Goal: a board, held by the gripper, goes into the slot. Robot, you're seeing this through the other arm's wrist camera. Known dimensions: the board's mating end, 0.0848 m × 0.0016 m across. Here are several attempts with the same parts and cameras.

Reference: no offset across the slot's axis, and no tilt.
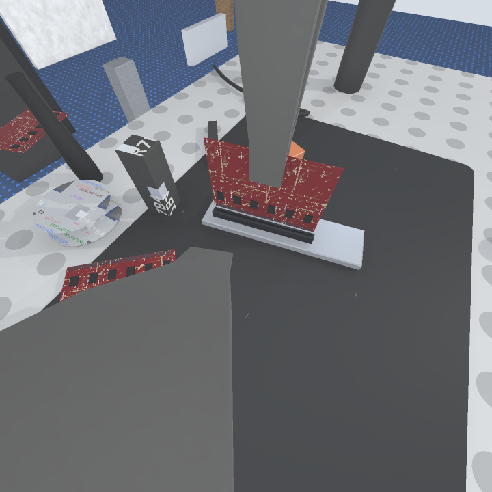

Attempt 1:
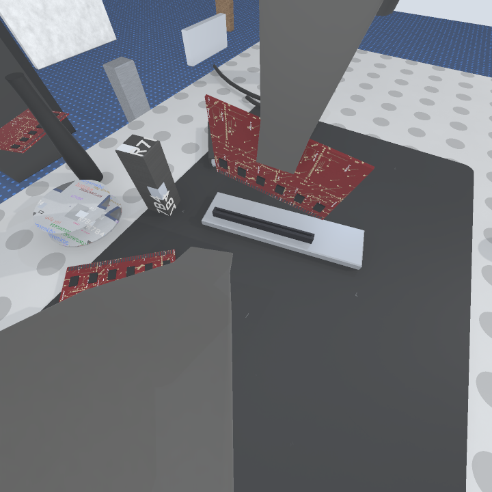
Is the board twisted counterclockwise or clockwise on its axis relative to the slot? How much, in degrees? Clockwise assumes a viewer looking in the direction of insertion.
Clockwise, 7°
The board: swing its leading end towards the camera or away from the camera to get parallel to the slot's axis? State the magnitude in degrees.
Towards, 16°
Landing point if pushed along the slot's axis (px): (265, 221)
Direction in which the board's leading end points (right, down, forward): [-0.04, 0.26, 0.97]
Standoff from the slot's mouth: 0.0316 m

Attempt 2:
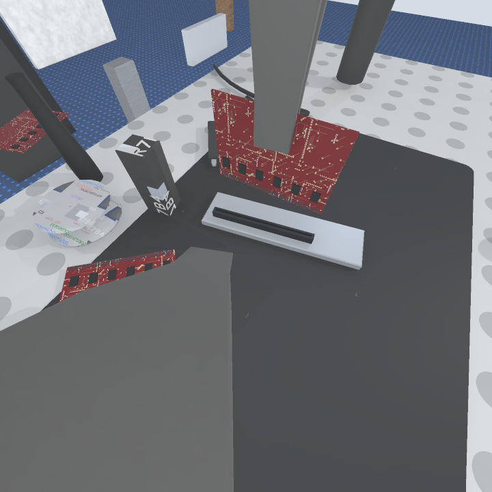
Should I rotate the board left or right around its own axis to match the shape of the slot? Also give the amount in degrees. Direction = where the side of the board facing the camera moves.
Right, 10°
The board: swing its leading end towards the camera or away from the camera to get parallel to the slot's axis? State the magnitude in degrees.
0°
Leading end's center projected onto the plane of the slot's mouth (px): (264, 214)
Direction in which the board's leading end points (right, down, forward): [-0.01, 0.52, 0.86]
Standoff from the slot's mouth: 0.0264 m

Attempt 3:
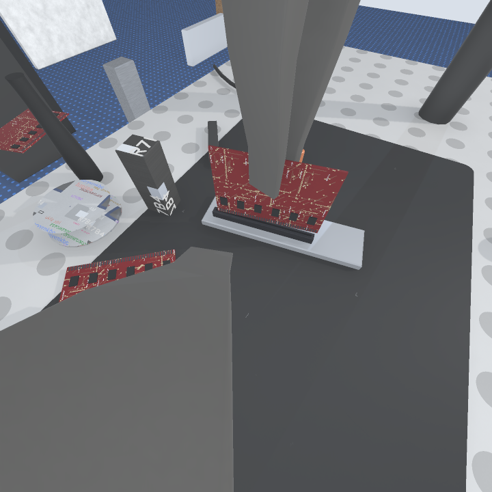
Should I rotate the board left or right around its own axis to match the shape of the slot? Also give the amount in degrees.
Left, 3°
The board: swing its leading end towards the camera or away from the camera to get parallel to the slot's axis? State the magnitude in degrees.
0°
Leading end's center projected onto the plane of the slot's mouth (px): (265, 223)
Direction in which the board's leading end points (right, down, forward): [-0.01, 0.52, 0.86]
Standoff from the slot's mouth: 0.0033 m

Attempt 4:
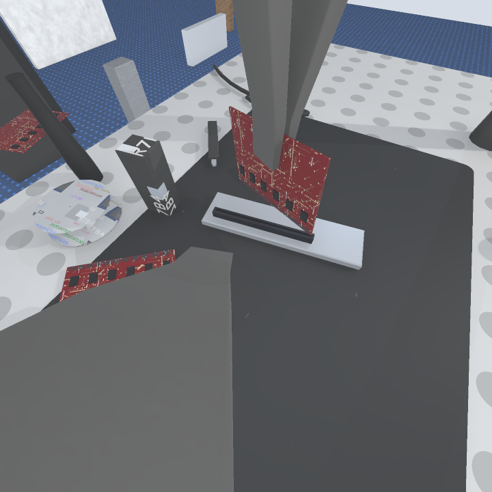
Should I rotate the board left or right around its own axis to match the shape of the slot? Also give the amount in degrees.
Right, 33°
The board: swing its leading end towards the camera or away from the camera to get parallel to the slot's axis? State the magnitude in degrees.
Away, 3°
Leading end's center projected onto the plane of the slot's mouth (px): (269, 215)
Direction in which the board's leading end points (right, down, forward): [0.10, 0.56, 0.82]
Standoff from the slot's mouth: 0.0150 m

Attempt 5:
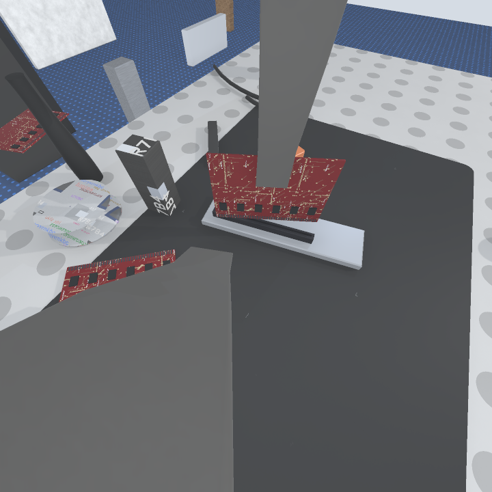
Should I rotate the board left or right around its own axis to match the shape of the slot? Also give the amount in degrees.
Left, 15°
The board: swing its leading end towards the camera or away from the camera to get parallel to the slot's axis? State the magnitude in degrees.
0°
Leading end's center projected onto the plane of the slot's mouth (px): (266, 220)
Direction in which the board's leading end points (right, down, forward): [-0.01, 0.52, 0.86]
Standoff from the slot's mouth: 0.0019 m
